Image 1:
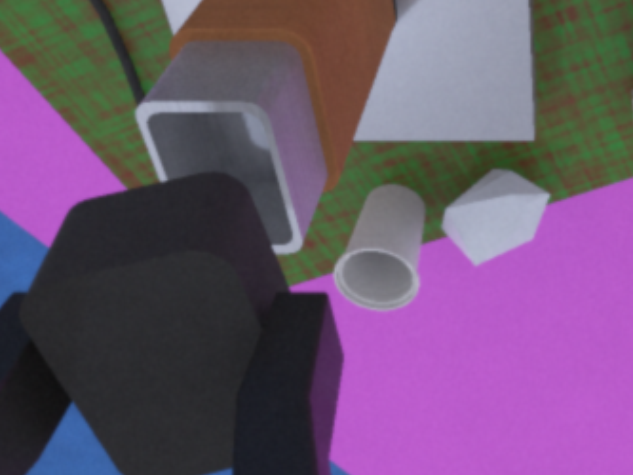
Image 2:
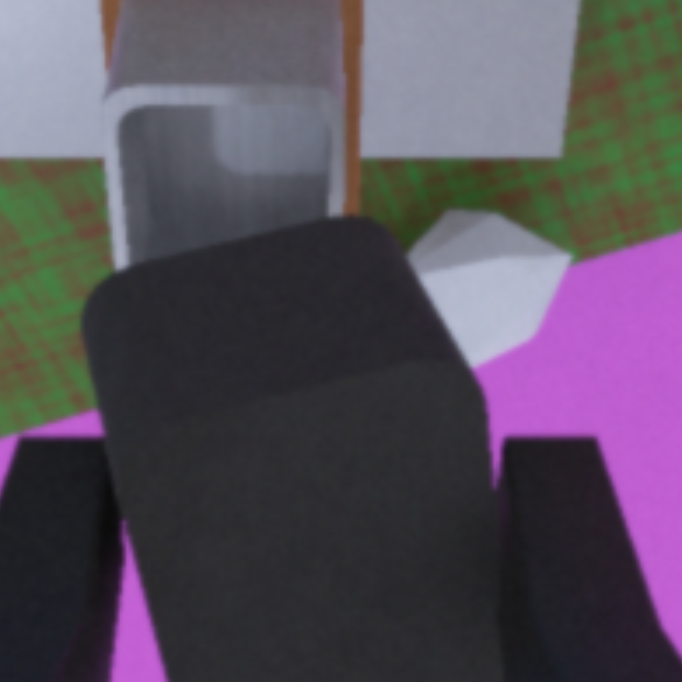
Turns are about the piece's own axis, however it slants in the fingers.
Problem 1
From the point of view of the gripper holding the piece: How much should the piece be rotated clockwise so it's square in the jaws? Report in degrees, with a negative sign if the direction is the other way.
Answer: +8
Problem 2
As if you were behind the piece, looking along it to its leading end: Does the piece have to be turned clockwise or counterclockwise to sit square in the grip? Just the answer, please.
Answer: clockwise
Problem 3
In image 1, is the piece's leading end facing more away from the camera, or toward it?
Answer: away
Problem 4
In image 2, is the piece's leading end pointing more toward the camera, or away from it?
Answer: away
